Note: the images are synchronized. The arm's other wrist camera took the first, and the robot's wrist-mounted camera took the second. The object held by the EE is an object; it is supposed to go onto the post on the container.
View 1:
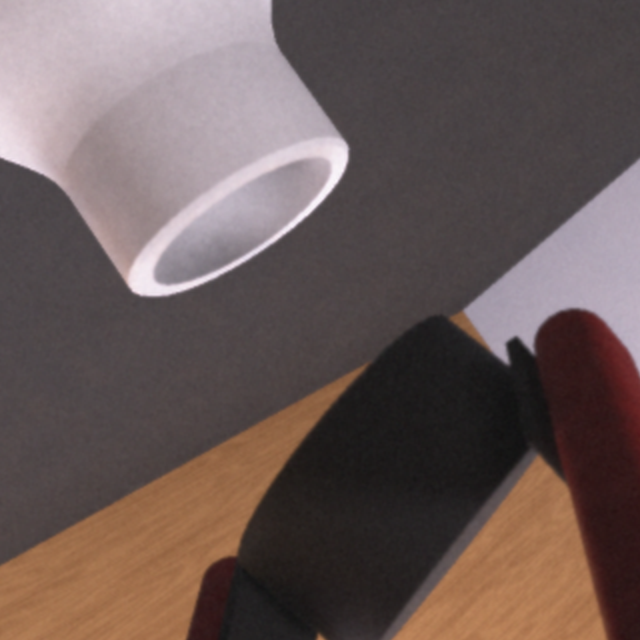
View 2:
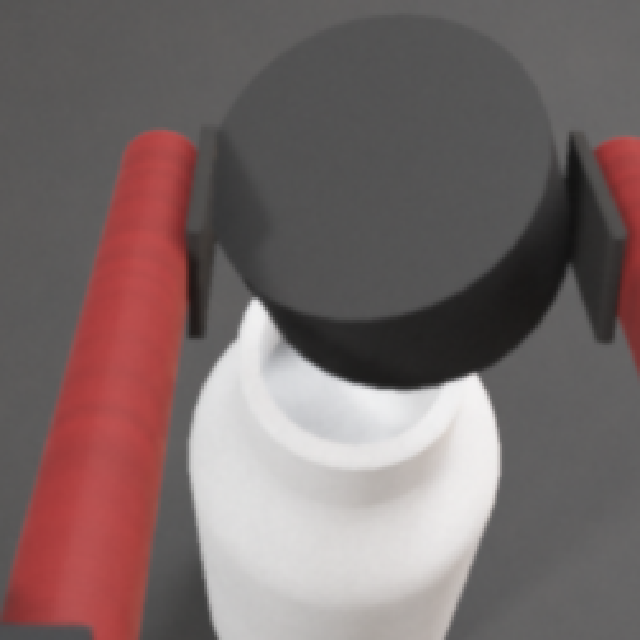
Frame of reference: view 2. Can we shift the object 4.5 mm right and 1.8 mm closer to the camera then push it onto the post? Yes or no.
No. That move goes the wrong way. Swing the object's back end 17° right and 3° farther from the camera, pivoting on its leading end. Move the object 4.5 mm left and 1.8 mm closer to the camera. Then guide it straight on.
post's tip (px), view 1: (245, 223)
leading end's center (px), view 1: (345, 438)
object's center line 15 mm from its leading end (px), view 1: (460, 533)
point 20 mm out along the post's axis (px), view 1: (355, 382)
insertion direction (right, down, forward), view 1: [-0.58, -0.81, 0.13]
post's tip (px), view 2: (353, 350)
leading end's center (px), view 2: (410, 236)
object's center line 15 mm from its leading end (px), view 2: (375, 158)
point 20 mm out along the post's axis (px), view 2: (362, 265)
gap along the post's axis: 23.9 mm
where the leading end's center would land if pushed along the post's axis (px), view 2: (394, 342)
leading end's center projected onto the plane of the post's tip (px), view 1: (217, 250)
